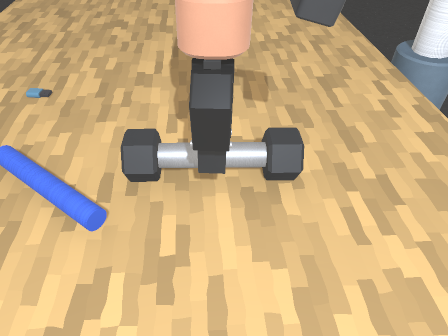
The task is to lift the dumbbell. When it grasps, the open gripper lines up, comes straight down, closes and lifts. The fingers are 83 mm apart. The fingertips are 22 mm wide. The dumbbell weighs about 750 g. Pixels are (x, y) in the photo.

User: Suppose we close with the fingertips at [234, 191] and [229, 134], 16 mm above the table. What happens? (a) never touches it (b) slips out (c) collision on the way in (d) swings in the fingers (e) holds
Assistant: e
